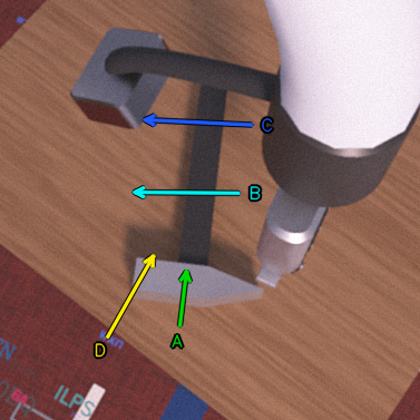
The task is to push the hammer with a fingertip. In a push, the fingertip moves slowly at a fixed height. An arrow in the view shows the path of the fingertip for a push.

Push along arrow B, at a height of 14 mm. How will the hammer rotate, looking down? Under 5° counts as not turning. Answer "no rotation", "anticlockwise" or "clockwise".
anticlockwise
